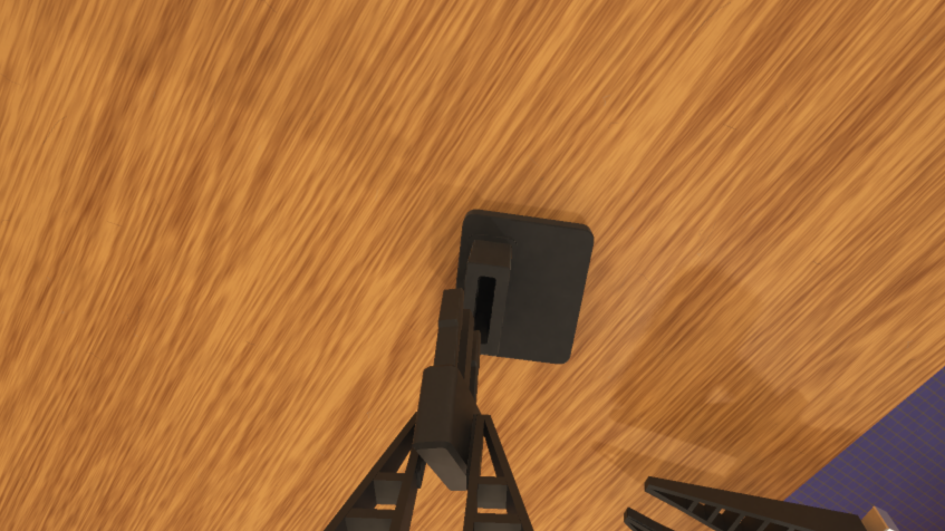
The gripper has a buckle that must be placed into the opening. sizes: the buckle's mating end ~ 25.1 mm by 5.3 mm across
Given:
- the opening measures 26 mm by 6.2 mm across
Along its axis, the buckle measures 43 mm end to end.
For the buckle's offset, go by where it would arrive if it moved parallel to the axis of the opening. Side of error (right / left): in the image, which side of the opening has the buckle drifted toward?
Left
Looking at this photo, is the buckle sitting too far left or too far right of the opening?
It's sitting too far left.
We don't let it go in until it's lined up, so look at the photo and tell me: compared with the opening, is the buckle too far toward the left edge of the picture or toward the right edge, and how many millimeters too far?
Toward the left edge, 5.9 mm
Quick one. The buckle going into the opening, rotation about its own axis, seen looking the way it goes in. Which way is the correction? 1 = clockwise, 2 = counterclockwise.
1
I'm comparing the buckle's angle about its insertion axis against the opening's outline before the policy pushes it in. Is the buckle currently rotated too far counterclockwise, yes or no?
Yes.
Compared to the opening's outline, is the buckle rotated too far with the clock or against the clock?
against
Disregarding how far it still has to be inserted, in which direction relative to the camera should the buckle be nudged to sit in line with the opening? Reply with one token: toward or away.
away
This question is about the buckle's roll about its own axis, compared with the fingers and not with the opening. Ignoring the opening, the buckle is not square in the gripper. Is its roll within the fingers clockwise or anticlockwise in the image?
Anticlockwise
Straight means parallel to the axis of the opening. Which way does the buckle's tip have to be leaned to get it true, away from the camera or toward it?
Away
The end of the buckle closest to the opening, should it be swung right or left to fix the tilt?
It should be swung right.
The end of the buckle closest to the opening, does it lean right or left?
It leans left.
